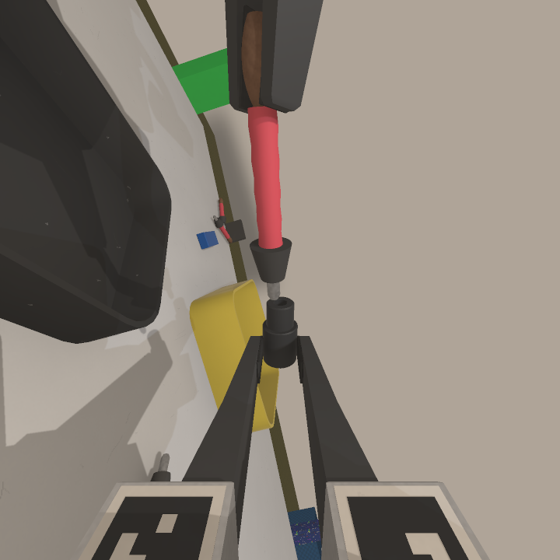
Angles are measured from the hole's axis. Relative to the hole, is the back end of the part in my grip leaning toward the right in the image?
No

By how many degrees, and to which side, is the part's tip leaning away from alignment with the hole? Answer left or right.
2.8 degrees, right

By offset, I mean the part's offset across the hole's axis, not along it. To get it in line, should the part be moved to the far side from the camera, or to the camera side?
To the far side from the camera, 4.5 mm.

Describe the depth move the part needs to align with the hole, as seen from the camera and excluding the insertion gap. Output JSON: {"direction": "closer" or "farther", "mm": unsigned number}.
{"direction": "farther", "mm": 4.5}

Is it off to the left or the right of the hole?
left

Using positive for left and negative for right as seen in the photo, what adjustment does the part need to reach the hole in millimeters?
-2.1 mm

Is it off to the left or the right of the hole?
left

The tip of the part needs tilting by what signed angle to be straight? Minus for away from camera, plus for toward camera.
+8.4°

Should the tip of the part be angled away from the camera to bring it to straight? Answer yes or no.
no
